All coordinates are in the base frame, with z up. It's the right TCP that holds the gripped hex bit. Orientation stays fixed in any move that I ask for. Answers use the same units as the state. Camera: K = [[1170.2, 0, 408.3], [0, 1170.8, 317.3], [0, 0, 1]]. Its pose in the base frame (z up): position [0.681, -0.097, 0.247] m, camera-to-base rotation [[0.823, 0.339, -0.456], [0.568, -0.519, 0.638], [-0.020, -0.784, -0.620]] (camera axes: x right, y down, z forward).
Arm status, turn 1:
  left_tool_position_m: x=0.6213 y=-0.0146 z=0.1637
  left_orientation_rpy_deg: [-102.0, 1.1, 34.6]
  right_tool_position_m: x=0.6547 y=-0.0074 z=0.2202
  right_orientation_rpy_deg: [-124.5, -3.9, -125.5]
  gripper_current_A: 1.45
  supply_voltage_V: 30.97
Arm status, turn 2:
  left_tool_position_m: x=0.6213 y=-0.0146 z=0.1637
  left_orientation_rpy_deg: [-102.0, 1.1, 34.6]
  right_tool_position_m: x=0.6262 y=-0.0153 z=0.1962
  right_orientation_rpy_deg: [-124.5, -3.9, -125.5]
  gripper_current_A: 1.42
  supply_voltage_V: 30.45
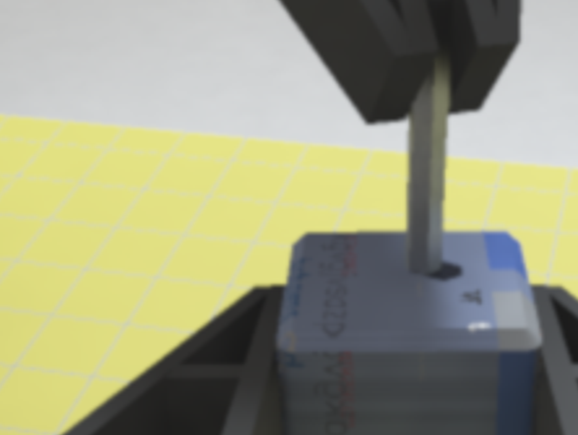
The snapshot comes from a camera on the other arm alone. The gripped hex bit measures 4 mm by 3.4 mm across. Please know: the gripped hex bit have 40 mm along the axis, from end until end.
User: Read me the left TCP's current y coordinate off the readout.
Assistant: -0.0146 m
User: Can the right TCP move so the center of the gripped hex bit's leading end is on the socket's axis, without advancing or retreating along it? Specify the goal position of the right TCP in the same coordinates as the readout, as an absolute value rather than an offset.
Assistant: x=0.6280 y=-0.0144 z=0.1962
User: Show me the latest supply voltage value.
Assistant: 30.45 V
